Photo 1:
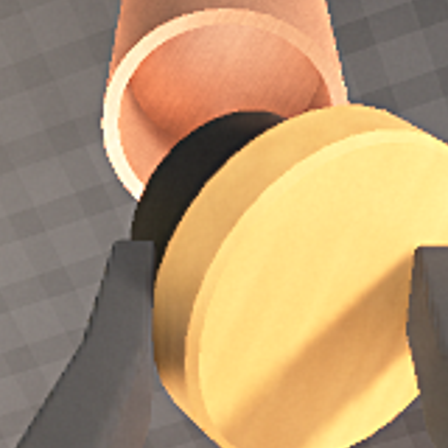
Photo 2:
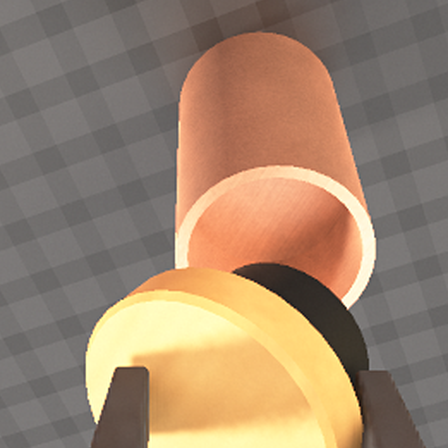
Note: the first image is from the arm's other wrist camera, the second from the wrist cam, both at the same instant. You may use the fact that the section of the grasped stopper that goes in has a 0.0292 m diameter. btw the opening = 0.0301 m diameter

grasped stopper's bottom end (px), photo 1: (228, 215)
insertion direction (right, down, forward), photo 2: [0.03, -0.54, 0.84]
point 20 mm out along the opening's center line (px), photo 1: (227, 192)
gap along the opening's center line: 26 mm
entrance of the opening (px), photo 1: (225, 125)
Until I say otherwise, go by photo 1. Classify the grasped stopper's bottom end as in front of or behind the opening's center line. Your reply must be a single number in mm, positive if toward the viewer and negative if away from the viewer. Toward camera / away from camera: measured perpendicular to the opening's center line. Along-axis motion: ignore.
0
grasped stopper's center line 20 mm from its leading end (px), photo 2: (215, 413)
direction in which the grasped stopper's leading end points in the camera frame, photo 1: [-0.52, -0.38, 0.76]
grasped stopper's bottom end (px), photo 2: (285, 345)
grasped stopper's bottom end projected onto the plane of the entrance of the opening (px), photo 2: (274, 256)
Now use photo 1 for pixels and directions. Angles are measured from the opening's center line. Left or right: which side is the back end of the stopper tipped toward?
Right
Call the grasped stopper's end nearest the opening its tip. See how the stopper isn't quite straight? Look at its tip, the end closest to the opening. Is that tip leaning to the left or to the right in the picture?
Left
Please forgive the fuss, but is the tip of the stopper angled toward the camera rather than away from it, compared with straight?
Yes
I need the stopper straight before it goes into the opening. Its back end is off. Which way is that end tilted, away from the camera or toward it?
Away from the camera.
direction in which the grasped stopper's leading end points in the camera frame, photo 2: [0.56, -0.44, 0.70]
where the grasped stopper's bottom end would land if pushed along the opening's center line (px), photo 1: (225, 125)
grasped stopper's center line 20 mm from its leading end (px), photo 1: (328, 291)
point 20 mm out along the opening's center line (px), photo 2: (282, 322)
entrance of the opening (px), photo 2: (274, 256)
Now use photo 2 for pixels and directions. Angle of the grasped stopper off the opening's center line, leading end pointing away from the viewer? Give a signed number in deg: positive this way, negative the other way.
+6
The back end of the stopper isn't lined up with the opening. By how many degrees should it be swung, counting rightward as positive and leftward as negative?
+32°
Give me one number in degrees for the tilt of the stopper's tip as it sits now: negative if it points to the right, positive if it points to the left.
-32°
